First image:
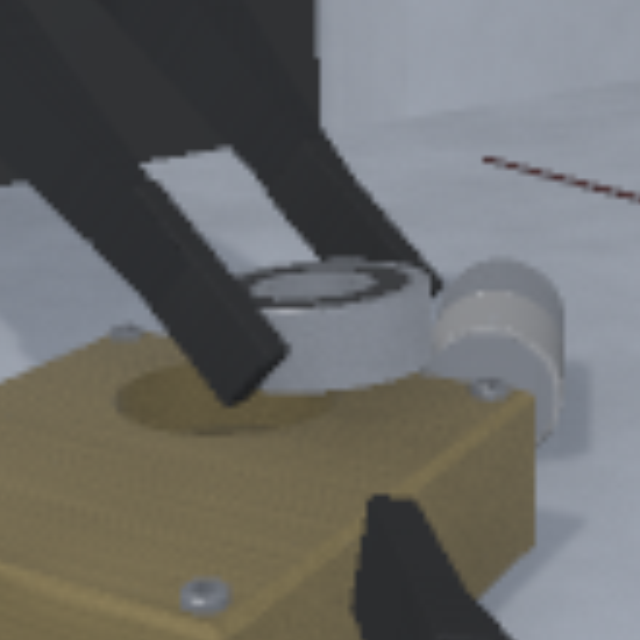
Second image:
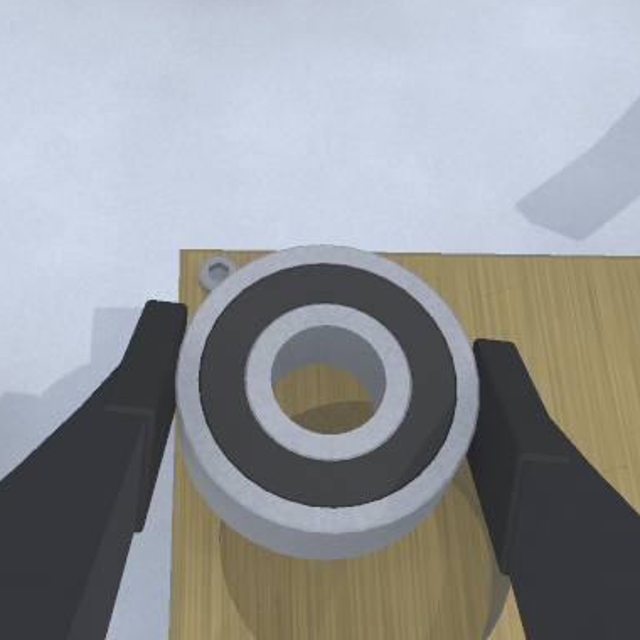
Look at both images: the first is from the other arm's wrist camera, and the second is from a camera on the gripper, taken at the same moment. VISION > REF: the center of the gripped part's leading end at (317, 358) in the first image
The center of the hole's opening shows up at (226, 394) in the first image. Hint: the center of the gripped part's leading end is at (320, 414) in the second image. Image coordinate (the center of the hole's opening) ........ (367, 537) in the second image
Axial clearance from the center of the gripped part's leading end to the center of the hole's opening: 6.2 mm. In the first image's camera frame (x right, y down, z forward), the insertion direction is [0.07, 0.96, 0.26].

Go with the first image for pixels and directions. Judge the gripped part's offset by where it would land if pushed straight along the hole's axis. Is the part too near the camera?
Yes

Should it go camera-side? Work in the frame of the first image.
No.

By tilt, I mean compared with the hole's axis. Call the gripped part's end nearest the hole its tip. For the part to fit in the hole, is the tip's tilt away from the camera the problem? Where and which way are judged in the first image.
No

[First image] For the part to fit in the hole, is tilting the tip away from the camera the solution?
Yes

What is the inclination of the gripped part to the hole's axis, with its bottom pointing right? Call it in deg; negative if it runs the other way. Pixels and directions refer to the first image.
2

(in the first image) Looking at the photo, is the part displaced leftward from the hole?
No

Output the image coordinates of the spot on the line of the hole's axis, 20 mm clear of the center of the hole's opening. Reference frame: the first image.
(220, 274)

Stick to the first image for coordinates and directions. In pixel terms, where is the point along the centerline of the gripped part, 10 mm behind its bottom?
(313, 296)

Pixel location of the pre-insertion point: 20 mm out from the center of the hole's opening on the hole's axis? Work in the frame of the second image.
(390, 479)

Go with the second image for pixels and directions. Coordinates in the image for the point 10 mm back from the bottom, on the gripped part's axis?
(327, 385)

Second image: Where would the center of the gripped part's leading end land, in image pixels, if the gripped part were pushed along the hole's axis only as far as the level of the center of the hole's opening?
(315, 434)

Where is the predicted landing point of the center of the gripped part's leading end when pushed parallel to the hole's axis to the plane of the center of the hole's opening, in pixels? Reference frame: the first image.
(318, 396)
